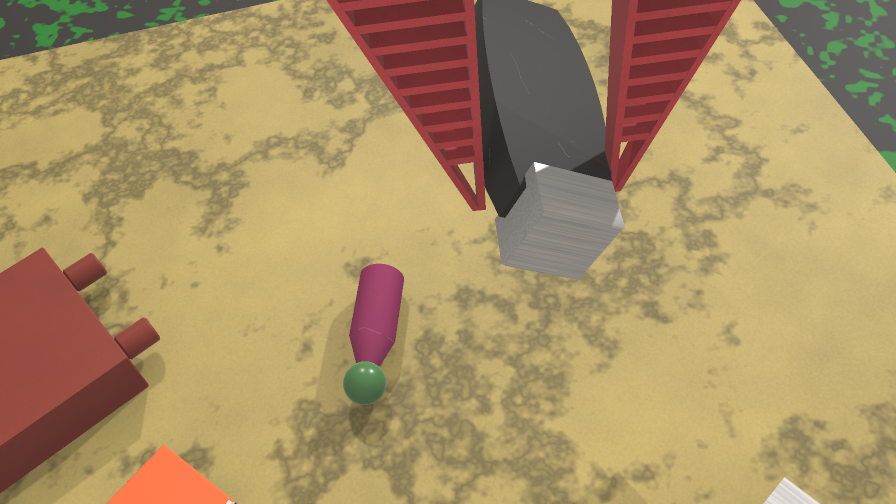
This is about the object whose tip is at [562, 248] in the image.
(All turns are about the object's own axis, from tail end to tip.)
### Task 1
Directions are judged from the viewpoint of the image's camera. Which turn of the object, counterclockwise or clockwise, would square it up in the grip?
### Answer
Counterclockwise
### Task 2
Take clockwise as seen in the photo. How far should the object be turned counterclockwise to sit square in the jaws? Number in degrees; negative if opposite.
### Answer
27
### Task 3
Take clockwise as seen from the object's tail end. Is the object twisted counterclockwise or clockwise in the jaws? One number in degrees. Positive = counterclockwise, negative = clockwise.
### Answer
27
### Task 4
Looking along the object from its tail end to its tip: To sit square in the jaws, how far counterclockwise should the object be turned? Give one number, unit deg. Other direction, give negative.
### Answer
-27
